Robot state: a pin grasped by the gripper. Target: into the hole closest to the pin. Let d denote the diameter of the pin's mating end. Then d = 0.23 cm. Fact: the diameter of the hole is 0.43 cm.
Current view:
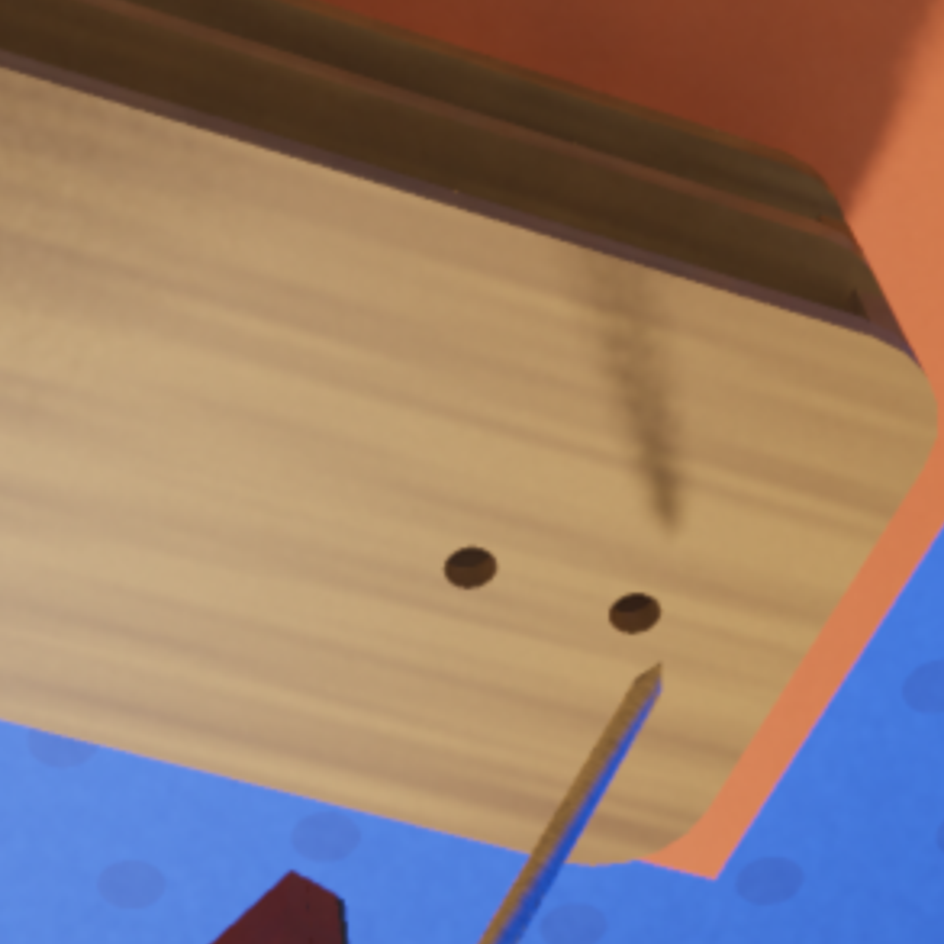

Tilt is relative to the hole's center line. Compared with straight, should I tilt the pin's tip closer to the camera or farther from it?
Closer to the camera.

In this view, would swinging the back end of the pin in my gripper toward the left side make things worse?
Yes

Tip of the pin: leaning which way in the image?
Right

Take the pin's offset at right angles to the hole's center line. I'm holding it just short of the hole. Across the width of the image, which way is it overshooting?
To the right.
